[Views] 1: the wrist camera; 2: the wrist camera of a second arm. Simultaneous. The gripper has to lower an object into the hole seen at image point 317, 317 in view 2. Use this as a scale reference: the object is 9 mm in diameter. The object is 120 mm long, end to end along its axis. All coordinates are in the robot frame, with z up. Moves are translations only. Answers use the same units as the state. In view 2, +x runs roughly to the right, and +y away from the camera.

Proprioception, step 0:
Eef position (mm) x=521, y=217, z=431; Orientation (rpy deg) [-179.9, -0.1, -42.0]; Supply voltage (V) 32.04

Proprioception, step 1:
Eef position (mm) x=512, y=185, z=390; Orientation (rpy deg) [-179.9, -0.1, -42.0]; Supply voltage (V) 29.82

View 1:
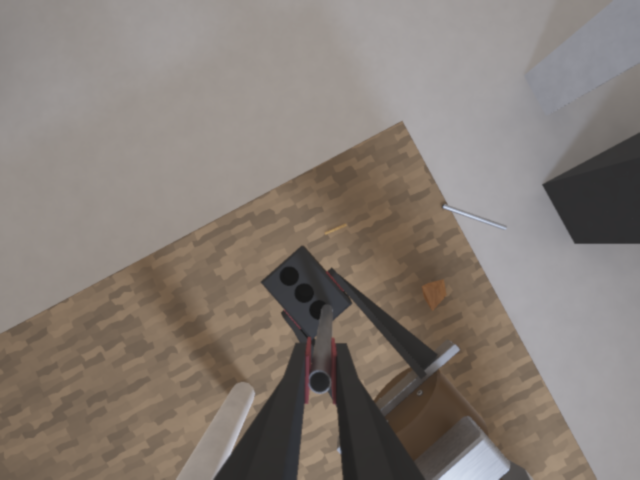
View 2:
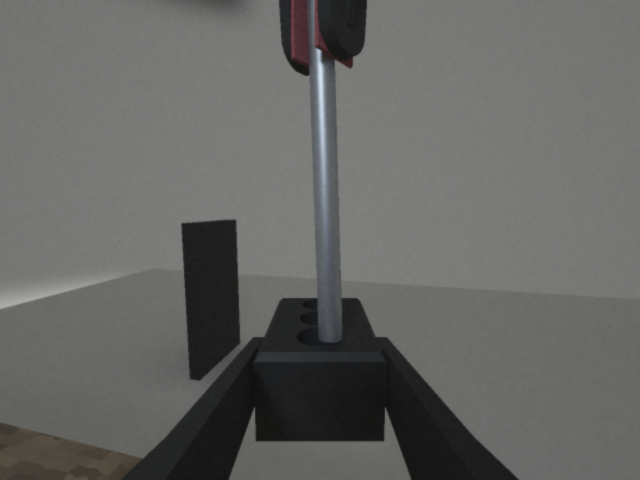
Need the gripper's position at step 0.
x=521, y=217, z=431
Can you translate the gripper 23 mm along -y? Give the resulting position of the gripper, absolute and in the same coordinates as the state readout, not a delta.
x=512, y=162, z=390
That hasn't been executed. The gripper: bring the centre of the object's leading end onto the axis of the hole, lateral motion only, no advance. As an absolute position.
x=507, y=207, z=390
